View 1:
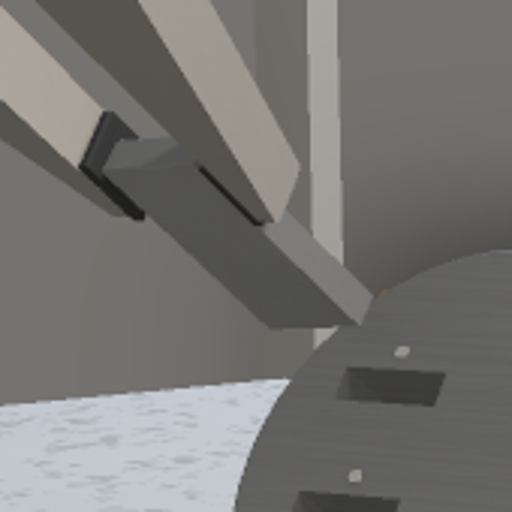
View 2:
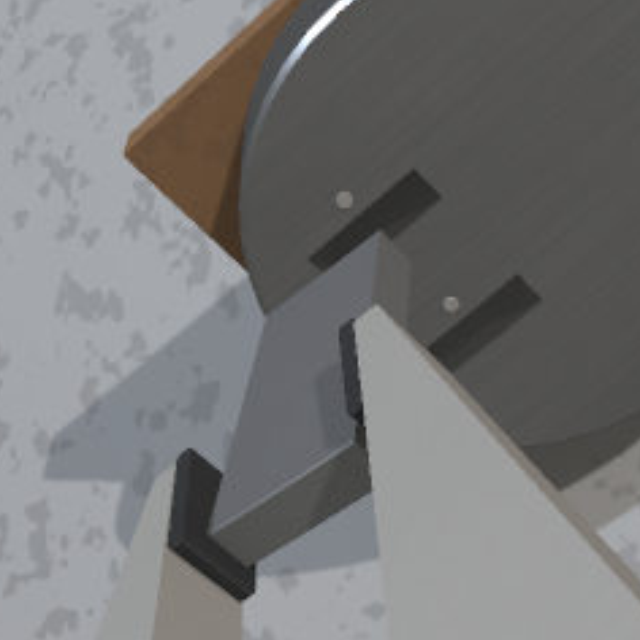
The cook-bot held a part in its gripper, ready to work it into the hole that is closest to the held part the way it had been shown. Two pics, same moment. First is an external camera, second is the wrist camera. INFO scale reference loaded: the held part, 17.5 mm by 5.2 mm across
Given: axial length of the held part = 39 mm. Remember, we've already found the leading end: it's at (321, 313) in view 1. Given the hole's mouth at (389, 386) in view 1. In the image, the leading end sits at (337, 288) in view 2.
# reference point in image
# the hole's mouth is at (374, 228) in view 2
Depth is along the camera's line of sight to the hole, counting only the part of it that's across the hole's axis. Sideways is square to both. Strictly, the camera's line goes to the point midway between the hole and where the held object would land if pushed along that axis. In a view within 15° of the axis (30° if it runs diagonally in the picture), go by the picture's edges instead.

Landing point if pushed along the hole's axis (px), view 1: (373, 364)
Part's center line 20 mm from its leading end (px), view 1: (238, 233)
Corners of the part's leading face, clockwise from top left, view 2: (266, 315), (380, 228), (410, 260), (297, 344)

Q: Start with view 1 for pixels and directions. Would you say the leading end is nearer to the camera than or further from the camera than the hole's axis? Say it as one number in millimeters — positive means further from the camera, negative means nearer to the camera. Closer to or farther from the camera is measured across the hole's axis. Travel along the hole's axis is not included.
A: +5.4

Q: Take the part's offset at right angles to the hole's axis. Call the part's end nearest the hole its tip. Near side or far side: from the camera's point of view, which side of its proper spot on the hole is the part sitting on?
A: Far side
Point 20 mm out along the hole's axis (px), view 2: (389, 304)
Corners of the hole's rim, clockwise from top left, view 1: (346, 366), (446, 372), (434, 406), (333, 399)
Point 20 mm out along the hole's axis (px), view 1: (320, 317)

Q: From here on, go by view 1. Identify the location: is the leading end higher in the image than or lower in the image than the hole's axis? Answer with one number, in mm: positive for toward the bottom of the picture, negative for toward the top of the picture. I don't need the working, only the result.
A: -0.5
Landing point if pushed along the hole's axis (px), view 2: (331, 233)

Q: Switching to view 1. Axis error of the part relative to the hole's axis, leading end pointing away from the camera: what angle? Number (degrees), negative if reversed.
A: -8

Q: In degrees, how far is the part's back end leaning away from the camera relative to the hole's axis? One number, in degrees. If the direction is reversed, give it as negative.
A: +8
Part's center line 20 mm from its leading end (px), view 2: (320, 386)
